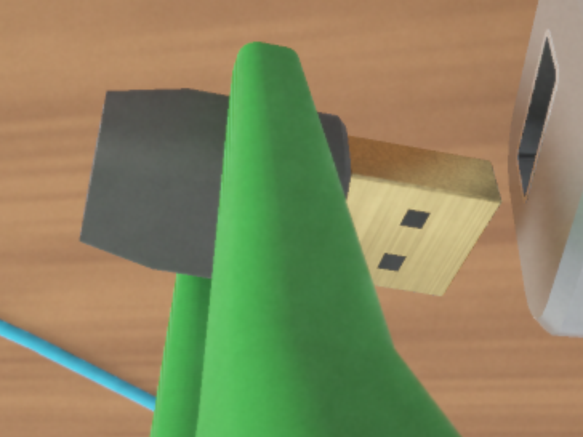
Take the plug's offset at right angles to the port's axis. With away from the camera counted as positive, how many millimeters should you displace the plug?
-3.7 mm
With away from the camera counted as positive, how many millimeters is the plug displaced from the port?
3.7 mm
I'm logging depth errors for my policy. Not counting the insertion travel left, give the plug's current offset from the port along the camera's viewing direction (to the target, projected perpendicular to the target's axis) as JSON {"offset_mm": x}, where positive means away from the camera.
{"offset_mm": 3.7}
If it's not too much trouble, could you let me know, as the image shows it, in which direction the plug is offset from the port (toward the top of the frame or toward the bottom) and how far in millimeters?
Toward the bottom of the frame, 9.0 mm
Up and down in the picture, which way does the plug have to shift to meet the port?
Up
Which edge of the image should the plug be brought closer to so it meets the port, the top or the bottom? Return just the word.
top
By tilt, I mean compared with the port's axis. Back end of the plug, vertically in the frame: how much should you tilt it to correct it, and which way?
6.4°, down
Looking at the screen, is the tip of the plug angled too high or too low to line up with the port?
Too low
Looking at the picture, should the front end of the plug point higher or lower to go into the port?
higher
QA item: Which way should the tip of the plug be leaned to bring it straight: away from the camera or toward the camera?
The tip should be leaned 13.9° toward the camera.
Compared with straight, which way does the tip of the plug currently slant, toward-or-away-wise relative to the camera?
Away from the camera
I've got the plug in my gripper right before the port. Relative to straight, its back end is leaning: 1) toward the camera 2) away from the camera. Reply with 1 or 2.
1
